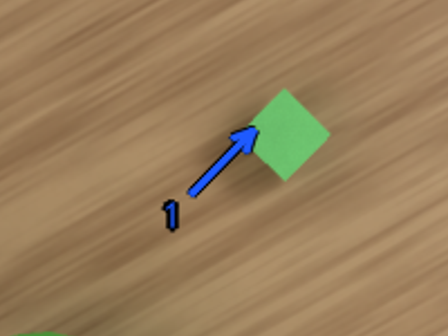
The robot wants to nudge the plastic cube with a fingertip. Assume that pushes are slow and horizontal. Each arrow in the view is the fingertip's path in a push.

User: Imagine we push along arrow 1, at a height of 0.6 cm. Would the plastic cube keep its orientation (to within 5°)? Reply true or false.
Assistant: false
